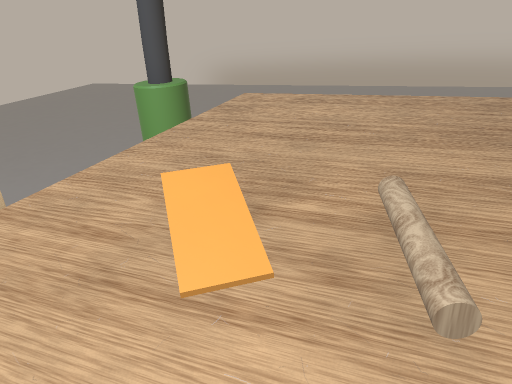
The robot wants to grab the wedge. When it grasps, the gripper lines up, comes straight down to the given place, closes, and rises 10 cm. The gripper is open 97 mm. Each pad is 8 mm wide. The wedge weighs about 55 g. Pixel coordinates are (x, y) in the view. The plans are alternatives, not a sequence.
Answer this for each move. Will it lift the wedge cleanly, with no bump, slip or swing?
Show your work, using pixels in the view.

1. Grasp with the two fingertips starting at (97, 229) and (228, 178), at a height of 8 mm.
Way in: clear.
The fingers overlap it by 20 mm from their tips.
They meet a corner or a slope.
That's too steep for friction to hold.
Answer: No

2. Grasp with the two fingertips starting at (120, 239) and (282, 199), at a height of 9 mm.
Way in: clear.
The fingers overlap it by 11 mm from their tips.
Width at the pads: 45 mm
Once gripped, the pads press on it about 10° from head-on.
Weight: about 55 g
Center of mass: (207, 215), 2 mm horizontally from the middle of where it's gripped
The pads can hold that.
Answer: Yes
